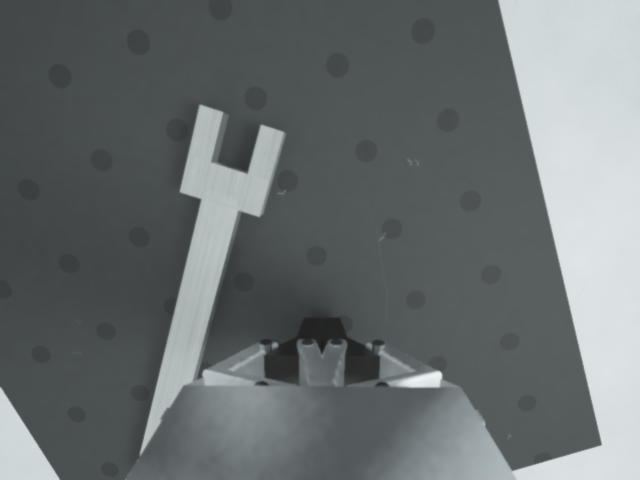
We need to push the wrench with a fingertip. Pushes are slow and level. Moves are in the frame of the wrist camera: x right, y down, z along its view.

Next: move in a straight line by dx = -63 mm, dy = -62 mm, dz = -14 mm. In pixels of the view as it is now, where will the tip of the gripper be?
[165, 193]

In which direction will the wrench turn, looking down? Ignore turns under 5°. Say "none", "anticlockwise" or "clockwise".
anticlockwise

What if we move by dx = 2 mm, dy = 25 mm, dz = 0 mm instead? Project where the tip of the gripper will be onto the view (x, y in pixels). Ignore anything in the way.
[327, 395]

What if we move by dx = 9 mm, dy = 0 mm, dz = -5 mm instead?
[343, 341]
